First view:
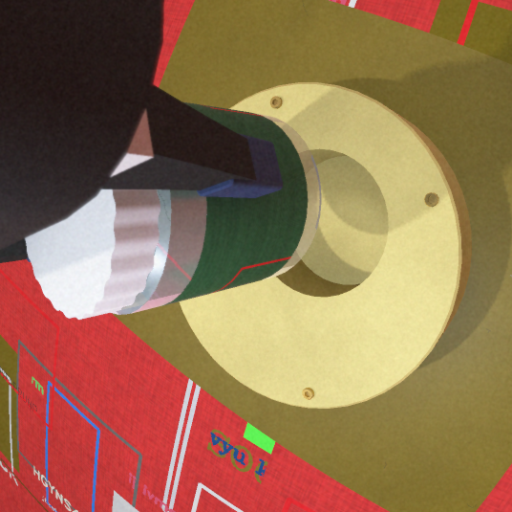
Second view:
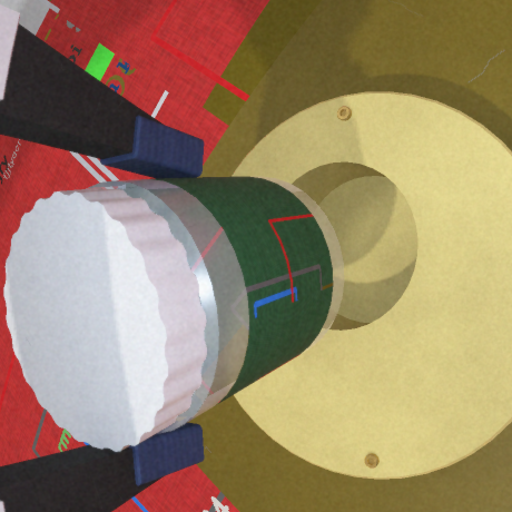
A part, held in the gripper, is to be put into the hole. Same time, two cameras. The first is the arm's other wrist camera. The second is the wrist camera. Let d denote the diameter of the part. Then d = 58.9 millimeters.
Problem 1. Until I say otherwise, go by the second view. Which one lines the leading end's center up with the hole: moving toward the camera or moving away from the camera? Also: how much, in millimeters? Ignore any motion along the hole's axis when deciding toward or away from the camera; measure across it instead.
Toward, 12.6 mm
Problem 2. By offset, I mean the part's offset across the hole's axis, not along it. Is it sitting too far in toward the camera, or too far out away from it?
Too far out away from it
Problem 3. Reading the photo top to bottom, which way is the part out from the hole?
Toward the bottom
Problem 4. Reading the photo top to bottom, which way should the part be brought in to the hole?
Toward the top
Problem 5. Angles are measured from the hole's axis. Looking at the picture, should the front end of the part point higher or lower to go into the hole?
lower
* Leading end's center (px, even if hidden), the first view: (256, 196)
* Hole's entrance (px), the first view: (317, 223)
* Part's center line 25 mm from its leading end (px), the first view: (206, 199)
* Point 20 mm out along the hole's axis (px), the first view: (293, 225)
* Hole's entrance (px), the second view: (336, 245)
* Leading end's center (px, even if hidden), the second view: (263, 269)
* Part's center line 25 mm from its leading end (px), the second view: (216, 282)
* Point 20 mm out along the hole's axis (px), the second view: (310, 242)
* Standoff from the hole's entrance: 27.3 mm
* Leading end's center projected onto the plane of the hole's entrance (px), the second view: (303, 269)
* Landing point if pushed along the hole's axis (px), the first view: (291, 197)
